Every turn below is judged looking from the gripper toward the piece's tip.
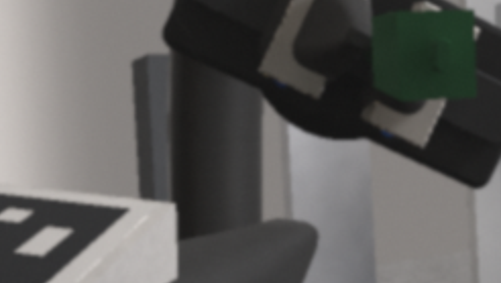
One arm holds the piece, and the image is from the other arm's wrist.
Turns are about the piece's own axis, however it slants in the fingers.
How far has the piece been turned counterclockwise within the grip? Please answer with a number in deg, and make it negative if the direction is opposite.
-28
